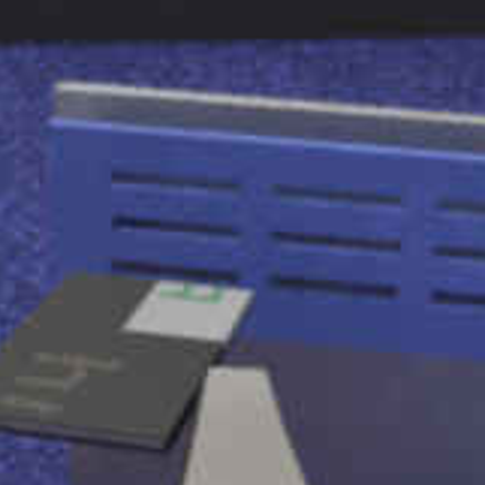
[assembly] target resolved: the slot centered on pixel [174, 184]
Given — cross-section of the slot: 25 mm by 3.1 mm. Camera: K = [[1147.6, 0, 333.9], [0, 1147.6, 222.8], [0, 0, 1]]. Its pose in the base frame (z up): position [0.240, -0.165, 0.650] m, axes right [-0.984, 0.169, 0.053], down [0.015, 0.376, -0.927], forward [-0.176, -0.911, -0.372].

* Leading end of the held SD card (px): (161,287)
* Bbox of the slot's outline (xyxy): [109, 171, 239, 197]
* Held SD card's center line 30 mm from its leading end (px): (61,421)
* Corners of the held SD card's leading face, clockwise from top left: (71,270), (253,290), (253,305), (72,285)
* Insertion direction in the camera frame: [0.11, -0.37, 0.92]
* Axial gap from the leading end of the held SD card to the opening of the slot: 71.4 mm
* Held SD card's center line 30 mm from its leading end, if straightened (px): (87,410)
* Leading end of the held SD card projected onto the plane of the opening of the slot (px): (258,125)
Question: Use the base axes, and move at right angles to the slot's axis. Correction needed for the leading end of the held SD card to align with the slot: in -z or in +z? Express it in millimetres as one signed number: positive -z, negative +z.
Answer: 13.0
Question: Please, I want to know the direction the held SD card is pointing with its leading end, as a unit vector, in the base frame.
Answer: [-0.37, -0.93, 0.06]
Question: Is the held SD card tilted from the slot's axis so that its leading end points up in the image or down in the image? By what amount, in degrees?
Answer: Up, 3°
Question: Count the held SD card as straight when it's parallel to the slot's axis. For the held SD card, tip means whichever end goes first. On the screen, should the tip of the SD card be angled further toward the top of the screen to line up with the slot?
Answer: No
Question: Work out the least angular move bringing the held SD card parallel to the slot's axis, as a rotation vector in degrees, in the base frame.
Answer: [3, -1, 5]
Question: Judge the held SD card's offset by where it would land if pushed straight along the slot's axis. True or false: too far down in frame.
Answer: False
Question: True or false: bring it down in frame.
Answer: True
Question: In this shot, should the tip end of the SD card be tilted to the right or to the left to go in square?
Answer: It should be tilted to the left.
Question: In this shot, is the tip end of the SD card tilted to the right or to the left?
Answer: It's tilted to the right.
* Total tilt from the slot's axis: 6°
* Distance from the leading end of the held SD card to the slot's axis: 20.4 mm
